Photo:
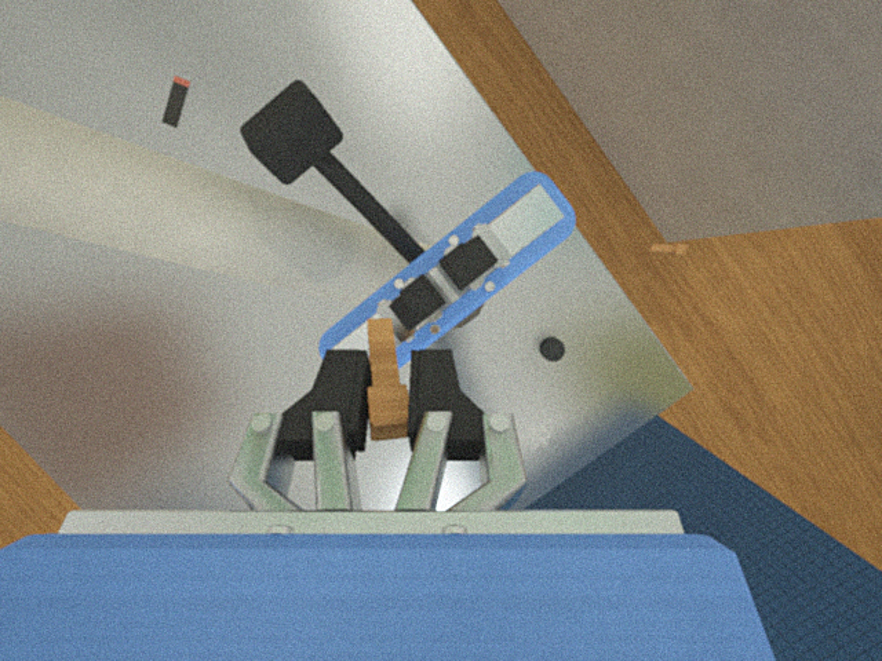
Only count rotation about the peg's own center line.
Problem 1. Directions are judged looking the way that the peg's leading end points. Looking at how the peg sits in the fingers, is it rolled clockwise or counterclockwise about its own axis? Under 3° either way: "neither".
Clockwise
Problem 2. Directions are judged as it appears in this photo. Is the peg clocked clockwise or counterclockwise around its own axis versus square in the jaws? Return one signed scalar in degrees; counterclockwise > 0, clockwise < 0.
-7
